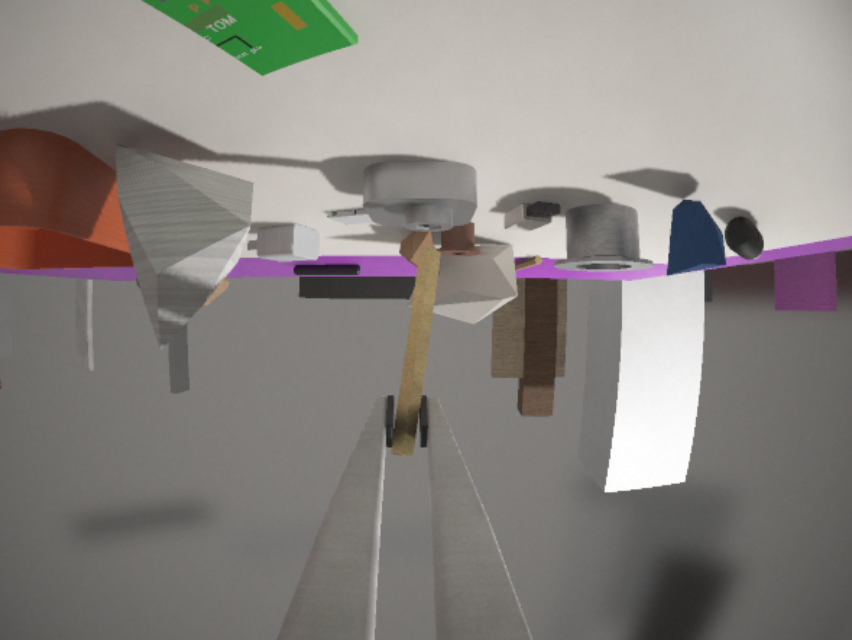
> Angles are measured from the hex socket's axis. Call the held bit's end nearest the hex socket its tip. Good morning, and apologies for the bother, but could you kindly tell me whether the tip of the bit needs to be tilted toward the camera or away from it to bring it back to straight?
Toward
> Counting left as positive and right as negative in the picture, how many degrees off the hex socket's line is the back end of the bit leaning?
7°
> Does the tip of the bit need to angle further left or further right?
Further left
